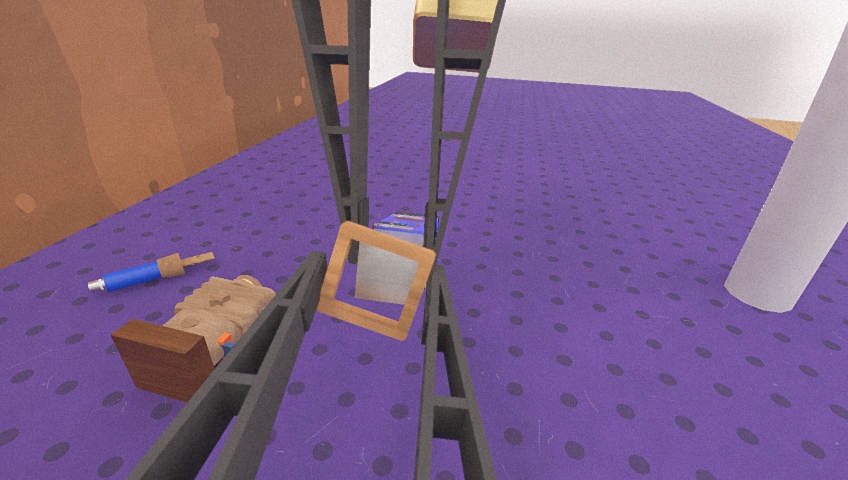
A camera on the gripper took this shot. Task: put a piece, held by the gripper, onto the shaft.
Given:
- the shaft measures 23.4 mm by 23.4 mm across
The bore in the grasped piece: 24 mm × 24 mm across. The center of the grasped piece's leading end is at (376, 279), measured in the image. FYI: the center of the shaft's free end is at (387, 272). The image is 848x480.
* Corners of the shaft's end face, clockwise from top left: (359, 237), (422, 245), (415, 306), (354, 298)
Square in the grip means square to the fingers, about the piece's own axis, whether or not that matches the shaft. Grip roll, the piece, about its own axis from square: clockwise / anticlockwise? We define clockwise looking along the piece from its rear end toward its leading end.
Clockwise
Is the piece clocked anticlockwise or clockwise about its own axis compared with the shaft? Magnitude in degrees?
12.8° clockwise
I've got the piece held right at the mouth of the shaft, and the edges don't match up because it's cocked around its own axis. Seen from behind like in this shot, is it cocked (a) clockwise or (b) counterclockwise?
a
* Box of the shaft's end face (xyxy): [354, 237, 422, 306]
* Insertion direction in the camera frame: [0.08, -0.15, 0.99]
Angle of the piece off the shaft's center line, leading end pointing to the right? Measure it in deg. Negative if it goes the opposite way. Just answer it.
-0.8
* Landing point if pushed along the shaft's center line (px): (382, 272)
